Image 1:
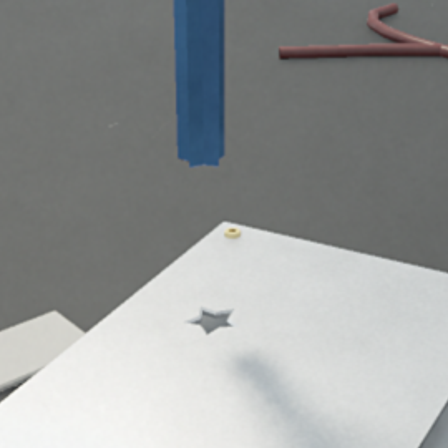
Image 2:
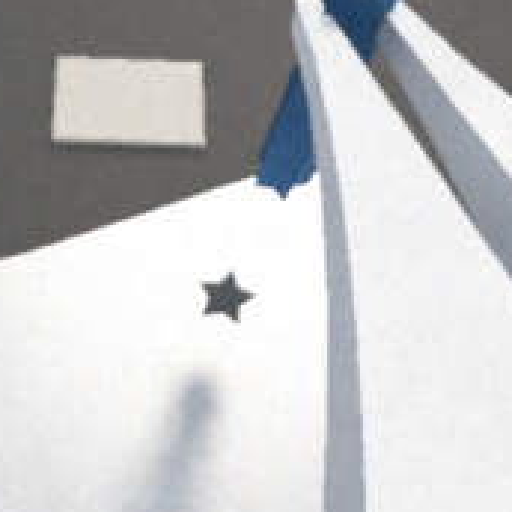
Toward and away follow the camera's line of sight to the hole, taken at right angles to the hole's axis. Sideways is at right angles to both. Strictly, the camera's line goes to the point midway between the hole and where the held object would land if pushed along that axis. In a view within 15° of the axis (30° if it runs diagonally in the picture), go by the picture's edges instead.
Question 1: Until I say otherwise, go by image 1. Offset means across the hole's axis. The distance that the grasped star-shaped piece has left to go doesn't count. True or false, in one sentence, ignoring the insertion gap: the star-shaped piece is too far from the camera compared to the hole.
True, it is too far from the camera.
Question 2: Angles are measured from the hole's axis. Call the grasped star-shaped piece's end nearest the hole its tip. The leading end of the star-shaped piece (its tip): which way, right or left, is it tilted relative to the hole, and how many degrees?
Left, 2°
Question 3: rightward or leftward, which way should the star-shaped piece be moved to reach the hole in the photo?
rightward
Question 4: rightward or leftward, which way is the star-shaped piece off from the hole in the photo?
leftward
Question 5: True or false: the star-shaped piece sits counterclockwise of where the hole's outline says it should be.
False.
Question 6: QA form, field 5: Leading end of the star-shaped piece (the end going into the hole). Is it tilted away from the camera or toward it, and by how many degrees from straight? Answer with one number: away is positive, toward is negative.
-3°
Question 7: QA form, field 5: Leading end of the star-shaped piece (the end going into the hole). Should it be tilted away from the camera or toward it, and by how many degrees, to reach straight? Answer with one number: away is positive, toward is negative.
3°
